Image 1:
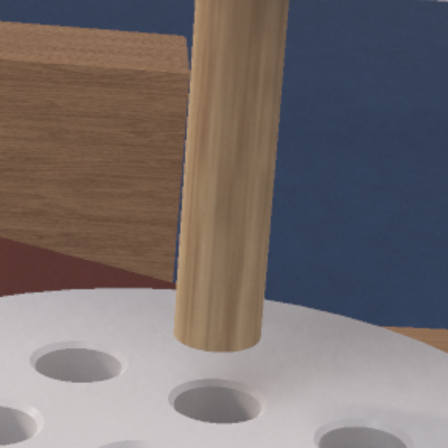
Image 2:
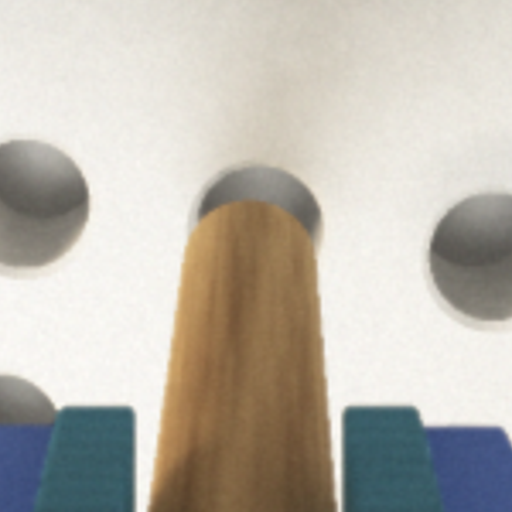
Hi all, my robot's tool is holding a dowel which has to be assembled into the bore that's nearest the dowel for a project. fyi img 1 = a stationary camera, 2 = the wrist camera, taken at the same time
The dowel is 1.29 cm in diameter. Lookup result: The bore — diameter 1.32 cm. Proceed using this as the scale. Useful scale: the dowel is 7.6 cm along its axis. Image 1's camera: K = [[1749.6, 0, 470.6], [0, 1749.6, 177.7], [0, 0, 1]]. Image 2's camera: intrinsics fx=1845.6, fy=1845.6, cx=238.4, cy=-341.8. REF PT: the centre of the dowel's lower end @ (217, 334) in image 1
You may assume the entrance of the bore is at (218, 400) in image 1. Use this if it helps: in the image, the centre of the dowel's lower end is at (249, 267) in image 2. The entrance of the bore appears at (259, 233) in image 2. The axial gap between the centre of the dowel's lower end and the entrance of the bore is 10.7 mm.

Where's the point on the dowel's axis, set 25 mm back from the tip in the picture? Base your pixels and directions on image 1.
(229, 176)
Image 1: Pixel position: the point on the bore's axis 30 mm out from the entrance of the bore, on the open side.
(235, 215)
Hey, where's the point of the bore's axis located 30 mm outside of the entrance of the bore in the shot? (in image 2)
(263, 343)
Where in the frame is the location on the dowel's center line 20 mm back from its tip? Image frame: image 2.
(247, 346)
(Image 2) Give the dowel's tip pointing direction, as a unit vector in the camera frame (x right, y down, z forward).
[0.02, 0.00, 1.00]
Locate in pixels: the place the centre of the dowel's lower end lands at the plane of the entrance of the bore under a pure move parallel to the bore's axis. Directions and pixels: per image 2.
(248, 232)
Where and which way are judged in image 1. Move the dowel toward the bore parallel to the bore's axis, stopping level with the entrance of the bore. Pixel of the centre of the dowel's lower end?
(211, 399)
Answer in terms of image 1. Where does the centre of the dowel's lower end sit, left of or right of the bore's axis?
left
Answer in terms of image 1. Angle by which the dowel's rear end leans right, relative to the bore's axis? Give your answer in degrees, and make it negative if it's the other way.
-1
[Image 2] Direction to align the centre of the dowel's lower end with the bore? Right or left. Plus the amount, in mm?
1.1 mm right
